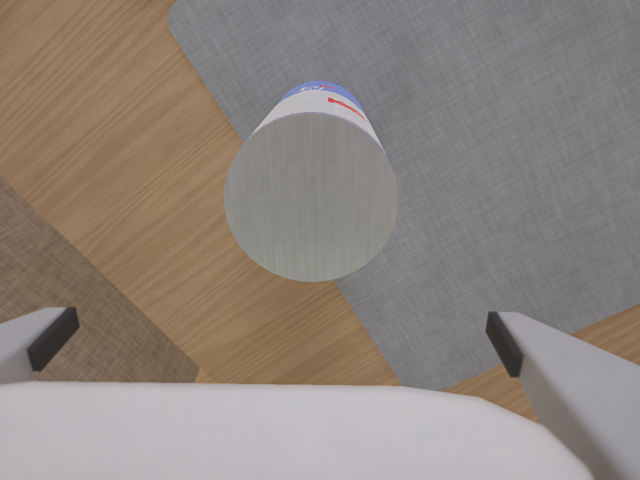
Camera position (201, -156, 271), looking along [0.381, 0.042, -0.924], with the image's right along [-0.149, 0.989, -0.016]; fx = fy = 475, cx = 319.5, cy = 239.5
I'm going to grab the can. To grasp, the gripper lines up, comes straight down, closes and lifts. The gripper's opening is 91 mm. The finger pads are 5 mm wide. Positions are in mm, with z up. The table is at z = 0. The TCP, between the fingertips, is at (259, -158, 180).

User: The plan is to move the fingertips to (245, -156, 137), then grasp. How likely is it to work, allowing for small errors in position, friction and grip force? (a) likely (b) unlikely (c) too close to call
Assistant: b
